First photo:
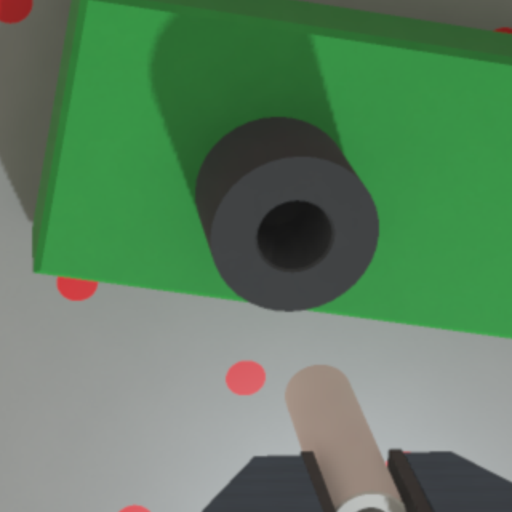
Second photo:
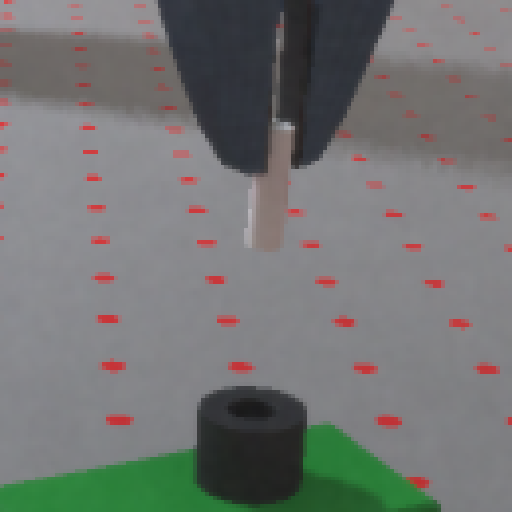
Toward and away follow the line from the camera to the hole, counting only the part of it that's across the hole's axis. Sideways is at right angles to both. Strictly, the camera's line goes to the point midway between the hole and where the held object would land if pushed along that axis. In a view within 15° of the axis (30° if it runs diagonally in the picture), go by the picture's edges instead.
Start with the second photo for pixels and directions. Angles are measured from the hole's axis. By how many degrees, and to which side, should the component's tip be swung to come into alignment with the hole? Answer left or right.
2 degrees, right

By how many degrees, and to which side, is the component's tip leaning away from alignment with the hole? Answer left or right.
2 degrees, left

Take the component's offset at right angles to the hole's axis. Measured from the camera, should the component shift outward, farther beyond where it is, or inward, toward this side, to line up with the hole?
Inward
